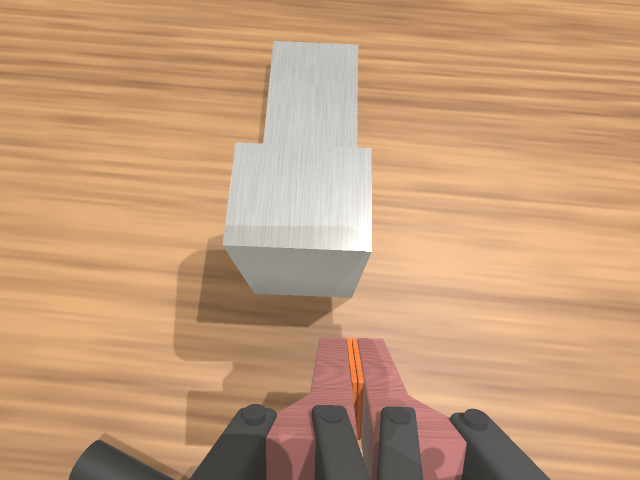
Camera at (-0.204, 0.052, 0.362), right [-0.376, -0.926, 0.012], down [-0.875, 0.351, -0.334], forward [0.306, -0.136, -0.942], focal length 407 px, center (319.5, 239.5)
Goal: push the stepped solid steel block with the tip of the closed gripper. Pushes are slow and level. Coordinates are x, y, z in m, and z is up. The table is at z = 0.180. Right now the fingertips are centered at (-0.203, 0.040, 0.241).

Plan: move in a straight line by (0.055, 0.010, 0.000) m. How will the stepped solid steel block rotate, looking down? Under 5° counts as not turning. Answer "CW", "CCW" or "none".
CW

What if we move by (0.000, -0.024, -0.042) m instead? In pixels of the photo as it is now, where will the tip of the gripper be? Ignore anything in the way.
(397, 345)

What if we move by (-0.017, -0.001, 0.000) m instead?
(378, 422)

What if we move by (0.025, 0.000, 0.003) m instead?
(316, 280)

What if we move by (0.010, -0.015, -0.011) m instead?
(377, 316)
